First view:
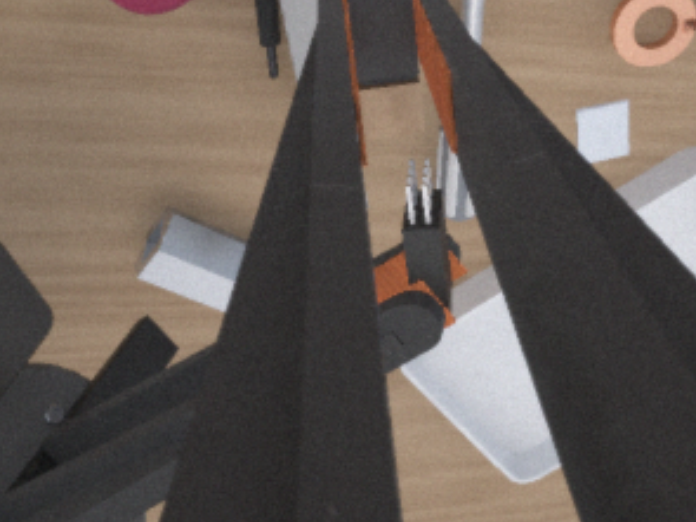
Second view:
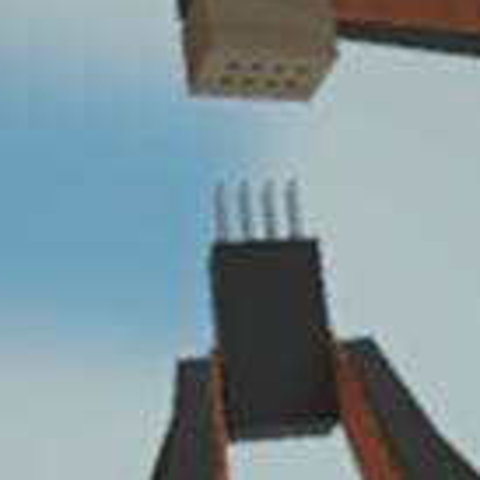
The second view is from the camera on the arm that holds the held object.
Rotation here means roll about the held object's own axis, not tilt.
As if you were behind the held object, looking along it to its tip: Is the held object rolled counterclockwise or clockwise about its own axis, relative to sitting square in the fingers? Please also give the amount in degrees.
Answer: Clockwise, 8°
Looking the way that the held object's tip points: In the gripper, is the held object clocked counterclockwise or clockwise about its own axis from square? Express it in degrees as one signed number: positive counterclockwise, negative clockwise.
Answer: -8
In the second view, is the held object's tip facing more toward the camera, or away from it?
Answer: Away
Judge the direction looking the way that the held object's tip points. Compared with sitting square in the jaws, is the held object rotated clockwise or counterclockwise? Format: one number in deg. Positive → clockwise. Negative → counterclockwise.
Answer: 8
